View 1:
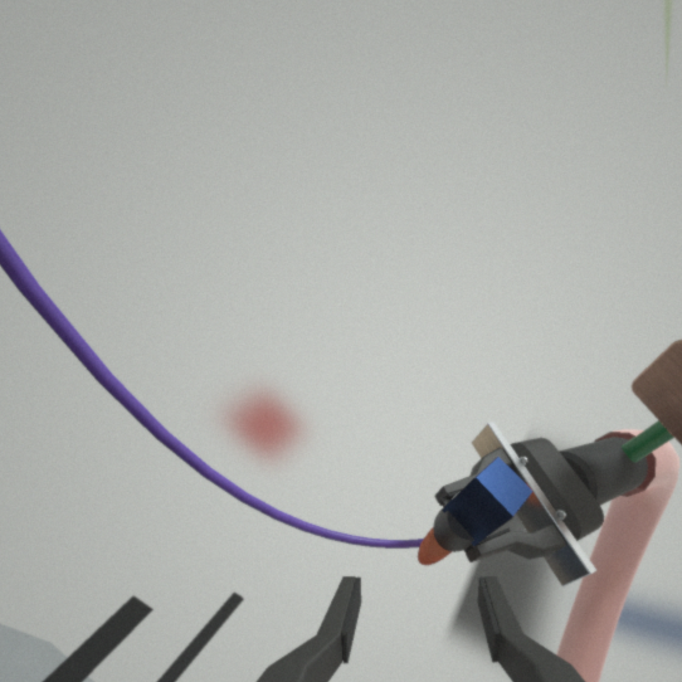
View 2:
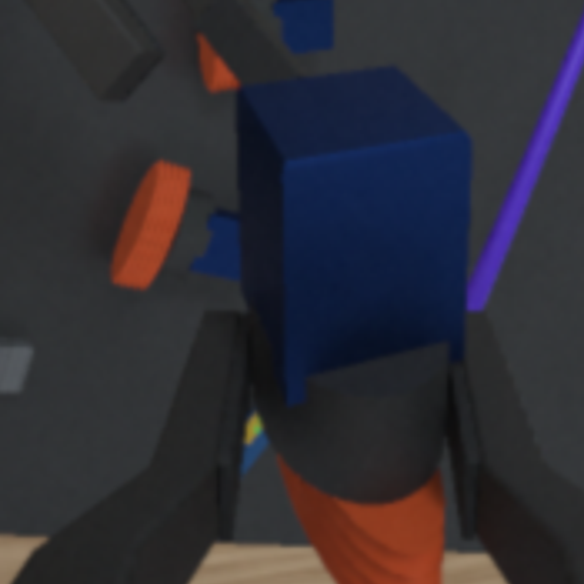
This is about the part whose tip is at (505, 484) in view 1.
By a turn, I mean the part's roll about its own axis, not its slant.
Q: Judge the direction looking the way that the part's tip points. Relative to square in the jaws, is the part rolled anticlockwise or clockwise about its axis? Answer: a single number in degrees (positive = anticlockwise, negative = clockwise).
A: -19
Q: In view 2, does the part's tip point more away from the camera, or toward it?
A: toward
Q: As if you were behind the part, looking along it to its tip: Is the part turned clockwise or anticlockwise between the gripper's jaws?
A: clockwise
